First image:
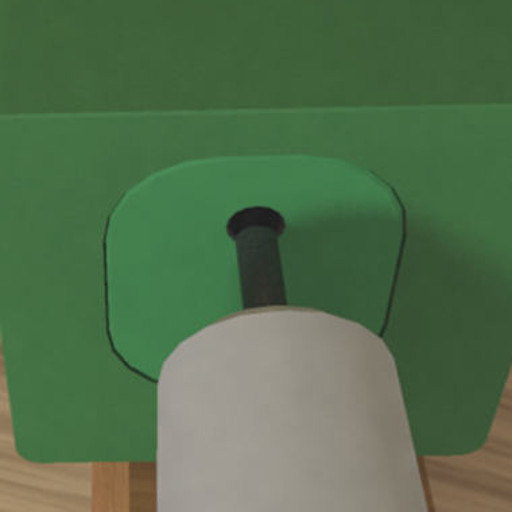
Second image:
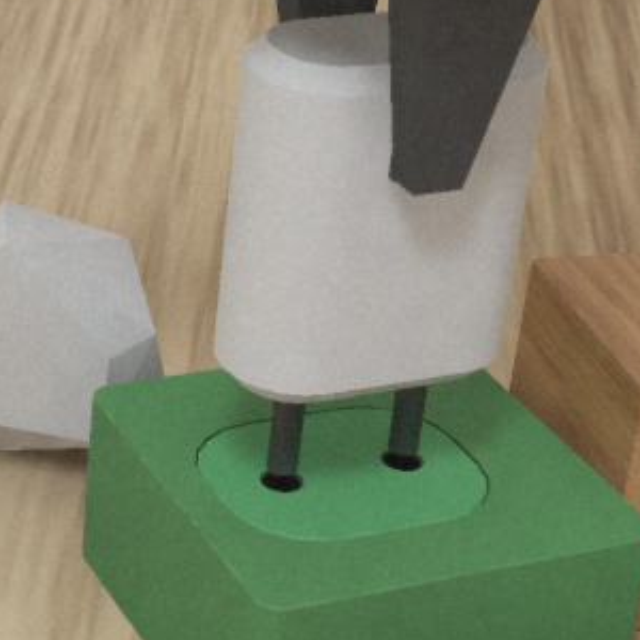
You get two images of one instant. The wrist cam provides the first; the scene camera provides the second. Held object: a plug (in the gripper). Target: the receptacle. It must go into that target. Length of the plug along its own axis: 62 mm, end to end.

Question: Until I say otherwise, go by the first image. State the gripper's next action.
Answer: It's lined up and straight, so slide it straight in.
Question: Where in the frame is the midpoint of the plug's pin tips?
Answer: [250, 295]
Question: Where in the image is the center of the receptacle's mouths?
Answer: [250, 285]
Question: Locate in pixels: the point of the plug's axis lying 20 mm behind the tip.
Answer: [270, 460]
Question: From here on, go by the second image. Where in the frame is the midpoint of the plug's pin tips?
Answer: [342, 460]
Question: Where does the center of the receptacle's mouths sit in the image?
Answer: [342, 470]
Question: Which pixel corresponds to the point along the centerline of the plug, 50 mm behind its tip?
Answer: [387, 126]
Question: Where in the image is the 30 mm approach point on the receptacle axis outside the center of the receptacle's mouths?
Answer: [368, 277]
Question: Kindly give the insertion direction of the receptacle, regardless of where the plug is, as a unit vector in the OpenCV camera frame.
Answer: [-0.07, 0.85, 0.52]
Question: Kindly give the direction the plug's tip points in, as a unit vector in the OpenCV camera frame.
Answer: [-0.07, 0.85, 0.52]
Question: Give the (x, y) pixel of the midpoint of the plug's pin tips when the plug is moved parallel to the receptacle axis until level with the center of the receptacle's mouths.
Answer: [341, 471]
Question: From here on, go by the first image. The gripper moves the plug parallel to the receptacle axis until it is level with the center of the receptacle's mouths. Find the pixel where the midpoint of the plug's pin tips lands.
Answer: [249, 283]
